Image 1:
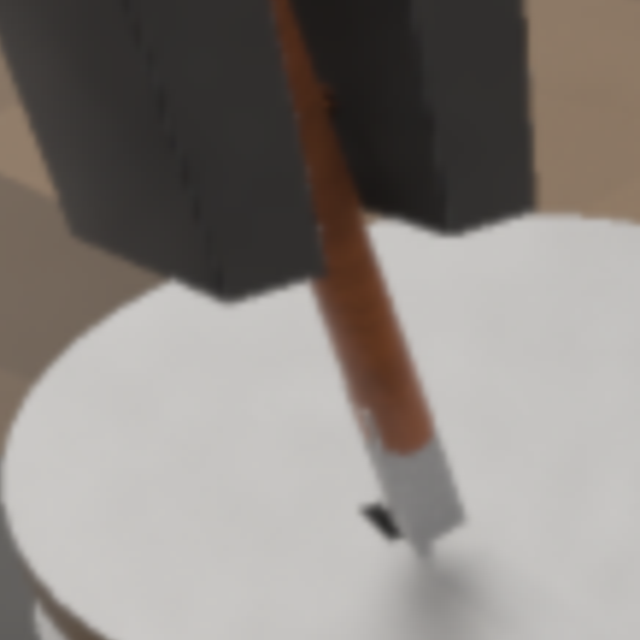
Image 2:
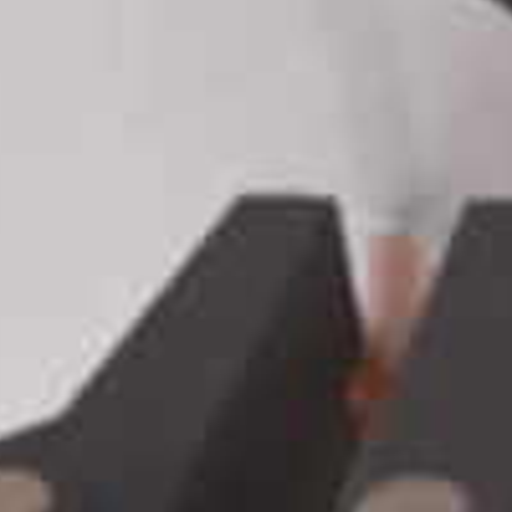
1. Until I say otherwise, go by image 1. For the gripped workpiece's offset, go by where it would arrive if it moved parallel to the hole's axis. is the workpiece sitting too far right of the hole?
yes
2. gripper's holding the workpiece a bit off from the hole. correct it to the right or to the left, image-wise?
to the left
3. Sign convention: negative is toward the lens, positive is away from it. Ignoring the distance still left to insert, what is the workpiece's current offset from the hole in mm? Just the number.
-4.2
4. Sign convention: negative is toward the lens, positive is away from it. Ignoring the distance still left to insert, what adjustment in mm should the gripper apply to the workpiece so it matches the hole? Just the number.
4.2
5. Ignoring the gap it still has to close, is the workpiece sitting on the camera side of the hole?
Yes
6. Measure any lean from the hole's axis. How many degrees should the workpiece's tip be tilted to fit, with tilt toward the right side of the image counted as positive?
-11°
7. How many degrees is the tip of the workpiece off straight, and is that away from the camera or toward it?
11°, away from the camera
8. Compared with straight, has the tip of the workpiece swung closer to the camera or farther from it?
farther
